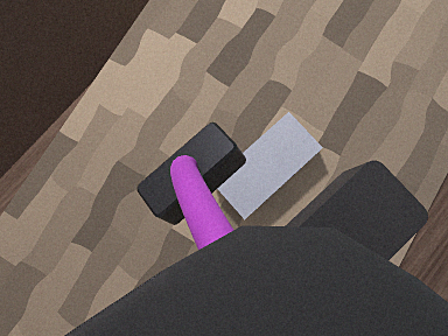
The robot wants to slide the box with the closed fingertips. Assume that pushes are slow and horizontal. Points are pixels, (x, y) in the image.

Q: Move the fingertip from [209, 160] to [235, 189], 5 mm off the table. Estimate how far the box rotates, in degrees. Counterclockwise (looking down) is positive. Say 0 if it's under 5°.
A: 19
